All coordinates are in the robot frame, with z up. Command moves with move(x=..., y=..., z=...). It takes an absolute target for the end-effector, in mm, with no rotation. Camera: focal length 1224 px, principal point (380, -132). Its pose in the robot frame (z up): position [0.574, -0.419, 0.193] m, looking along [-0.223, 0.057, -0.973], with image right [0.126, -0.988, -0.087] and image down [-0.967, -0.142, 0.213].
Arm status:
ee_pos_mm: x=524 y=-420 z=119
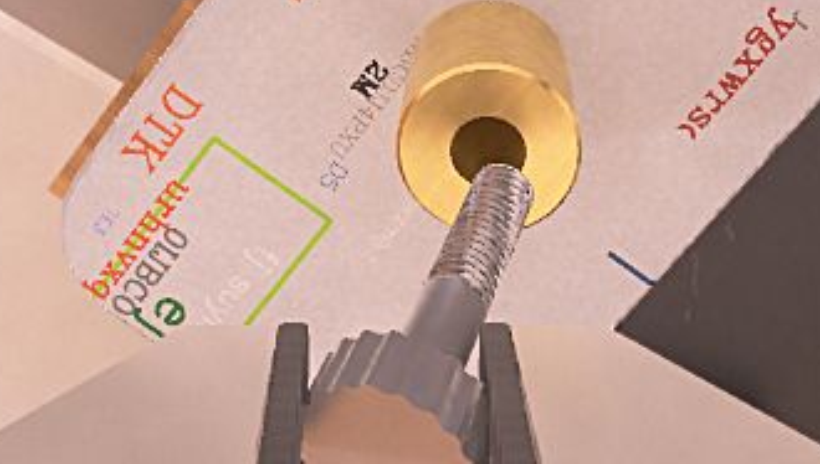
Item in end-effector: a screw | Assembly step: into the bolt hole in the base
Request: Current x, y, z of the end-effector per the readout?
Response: x=524 y=-420 z=119
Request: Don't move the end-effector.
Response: move(x=524, y=-420, z=119)
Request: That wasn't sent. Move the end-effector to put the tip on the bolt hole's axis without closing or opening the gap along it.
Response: move(x=525, y=-419, z=119)
